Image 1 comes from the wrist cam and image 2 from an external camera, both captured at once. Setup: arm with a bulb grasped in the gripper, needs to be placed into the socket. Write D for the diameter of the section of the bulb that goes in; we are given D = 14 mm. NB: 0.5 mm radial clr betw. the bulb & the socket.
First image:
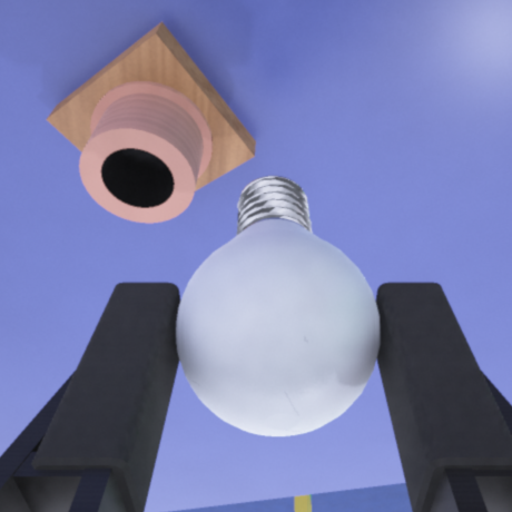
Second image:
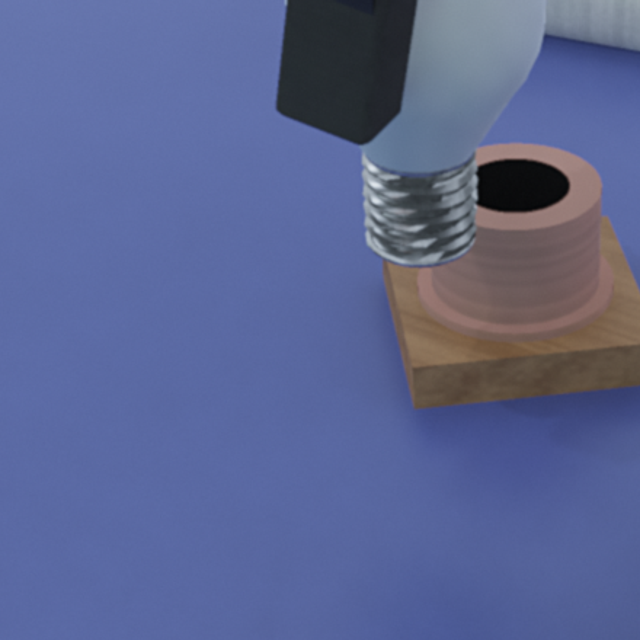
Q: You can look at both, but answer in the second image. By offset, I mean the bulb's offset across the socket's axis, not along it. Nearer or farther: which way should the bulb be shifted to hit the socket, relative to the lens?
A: Farther

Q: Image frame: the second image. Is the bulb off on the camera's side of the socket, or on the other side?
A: the camera's side

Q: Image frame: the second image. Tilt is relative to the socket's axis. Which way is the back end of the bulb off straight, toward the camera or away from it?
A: Toward the camera, by 3°.

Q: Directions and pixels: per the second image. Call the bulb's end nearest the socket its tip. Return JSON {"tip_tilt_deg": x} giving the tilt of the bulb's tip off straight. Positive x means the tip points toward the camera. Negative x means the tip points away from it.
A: {"tip_tilt_deg": -3}
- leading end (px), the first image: [272, 203]
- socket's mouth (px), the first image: [138, 179]
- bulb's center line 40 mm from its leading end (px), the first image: [280, 378]
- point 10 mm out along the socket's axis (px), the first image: [126, 209]
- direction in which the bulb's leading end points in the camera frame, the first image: [-0.03, -0.68, 0.74]
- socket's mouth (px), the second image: [515, 185]
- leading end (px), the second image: [421, 238]
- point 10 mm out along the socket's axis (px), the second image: [515, 119]
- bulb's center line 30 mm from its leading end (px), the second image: [416, 21]
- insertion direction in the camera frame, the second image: [0.01, 0.82, 0.58]
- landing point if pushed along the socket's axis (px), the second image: [422, 287]
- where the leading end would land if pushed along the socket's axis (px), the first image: [273, 182]

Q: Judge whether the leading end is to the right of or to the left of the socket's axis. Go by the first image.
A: right

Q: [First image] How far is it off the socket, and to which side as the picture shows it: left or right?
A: 27 mm to the right
